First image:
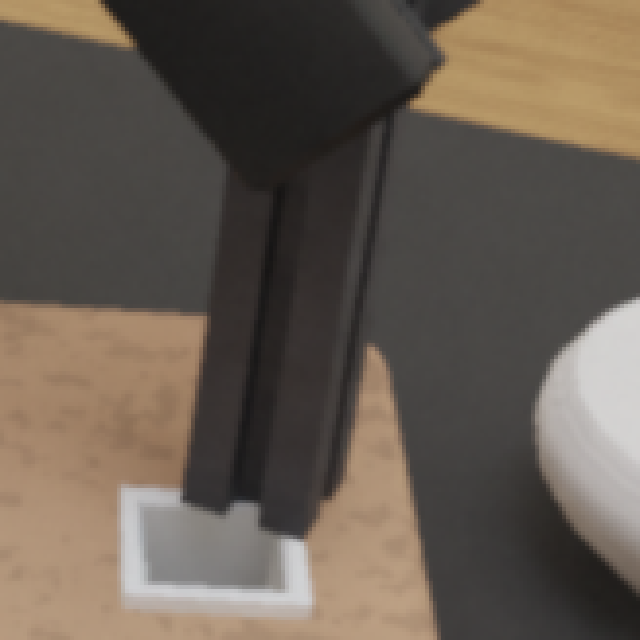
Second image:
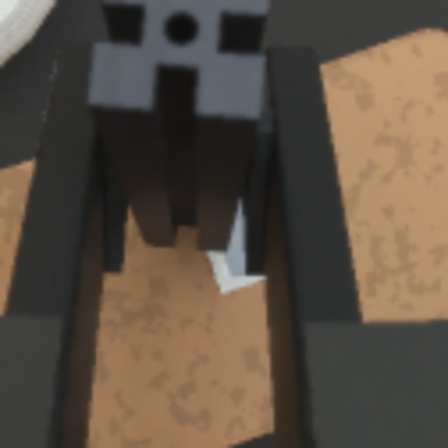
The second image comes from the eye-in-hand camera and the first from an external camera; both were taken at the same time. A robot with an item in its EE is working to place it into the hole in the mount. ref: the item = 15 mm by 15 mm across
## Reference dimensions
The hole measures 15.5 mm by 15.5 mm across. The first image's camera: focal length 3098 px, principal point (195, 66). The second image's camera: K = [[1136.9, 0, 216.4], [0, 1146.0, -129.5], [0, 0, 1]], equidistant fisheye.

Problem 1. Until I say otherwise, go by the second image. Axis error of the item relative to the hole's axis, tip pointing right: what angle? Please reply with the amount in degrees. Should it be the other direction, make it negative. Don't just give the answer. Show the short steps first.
Tip at (189, 208)
50 mm back along its center line: (187, 158)
If it were straight, that would be at (192, 164)
The difference has a component of 4.7 px left
At about 7.14 px/mm, that's 4.7 / 7.14 = 0.7 mm
Its rear end leans asin(0.7 / 50) = 1° that way, so its tip points right
Answer: 1
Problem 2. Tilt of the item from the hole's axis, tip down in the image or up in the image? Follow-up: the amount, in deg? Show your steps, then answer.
Tip at (189, 208)
50 mm back along its center line: (187, 158)
If it were straight, that would be at (192, 164)
The difference has a component of 5.8 px up in the image
At about 7.02 px/mm, that's 5.8 / 7.02 = 0.8 mm
Its rear end leans asin(0.8 / 50) = 1° that way, so its tip points down in the image
Answer: 1° down
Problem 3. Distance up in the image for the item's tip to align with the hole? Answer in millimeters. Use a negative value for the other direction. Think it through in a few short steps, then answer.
Tip at (189, 208), hole at (256, 222)
Gap along the axis ≈ 0.4 mm
Pushed straight in, it lands at (189, 209)
Its miss has a component of 12.7 px up in the image
Scale that way ≈ 5.4 px/mm
Offset = 12.7 / 5.4 = 2.4 mm
Answer: -2.4
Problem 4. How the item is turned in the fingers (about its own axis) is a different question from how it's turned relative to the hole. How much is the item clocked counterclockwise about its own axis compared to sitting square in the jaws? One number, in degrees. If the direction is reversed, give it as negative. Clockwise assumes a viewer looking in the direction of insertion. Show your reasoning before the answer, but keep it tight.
Across its tip, its midline runs from (149, 205) to (230, 212)
Square in the fingers, that would run from (148, 208) to (231, 209)
So it's rolled about 4° clockwise
Answer: -4
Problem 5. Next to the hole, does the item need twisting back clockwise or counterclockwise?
counterclockwise
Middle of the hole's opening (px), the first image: (214, 544)
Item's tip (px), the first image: (263, 490)
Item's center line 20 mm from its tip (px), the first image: (286, 341)
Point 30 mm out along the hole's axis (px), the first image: (243, 314)
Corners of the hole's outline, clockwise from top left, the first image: (143, 500), (278, 508), (287, 589), (147, 581)
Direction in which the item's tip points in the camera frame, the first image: [-0.12, 0.89, 0.43]
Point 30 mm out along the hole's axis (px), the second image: (268, 200)
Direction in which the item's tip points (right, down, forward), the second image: [-0.02, 0.42, 0.91]
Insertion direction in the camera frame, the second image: [-0.03, 0.41, 0.91]
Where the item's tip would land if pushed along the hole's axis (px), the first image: (263, 493)
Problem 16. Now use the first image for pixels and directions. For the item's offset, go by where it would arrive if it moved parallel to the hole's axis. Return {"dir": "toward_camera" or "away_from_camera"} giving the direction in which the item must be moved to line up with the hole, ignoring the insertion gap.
{"dir": "toward_camera"}
